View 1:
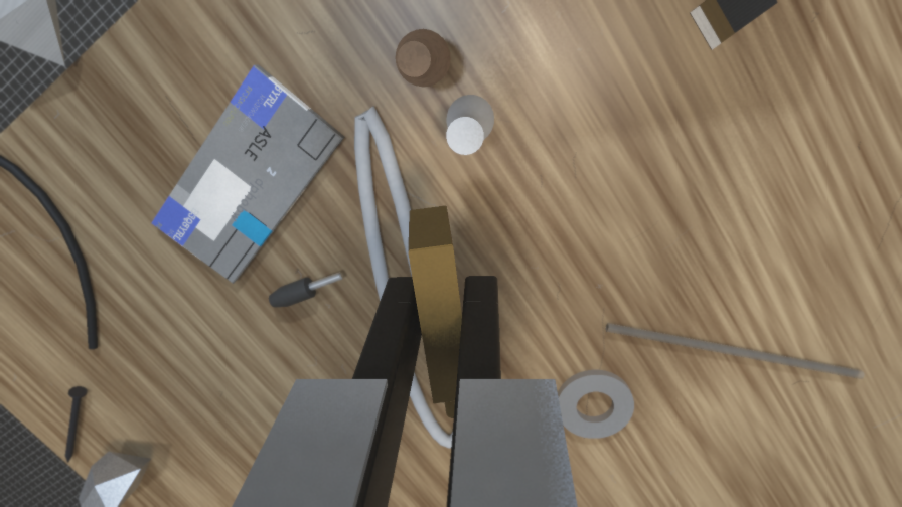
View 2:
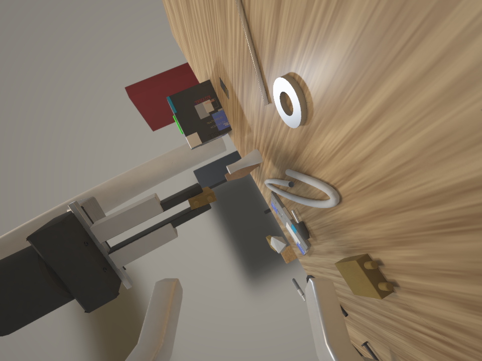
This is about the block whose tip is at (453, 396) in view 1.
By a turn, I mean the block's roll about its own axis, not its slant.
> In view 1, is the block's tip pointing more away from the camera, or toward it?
away
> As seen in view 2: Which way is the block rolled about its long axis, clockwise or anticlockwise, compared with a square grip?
clockwise
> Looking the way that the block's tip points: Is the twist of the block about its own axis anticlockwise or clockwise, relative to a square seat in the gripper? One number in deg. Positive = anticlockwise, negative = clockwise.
7
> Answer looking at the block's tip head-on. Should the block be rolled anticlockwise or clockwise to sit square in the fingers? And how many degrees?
anticlockwise, 7°
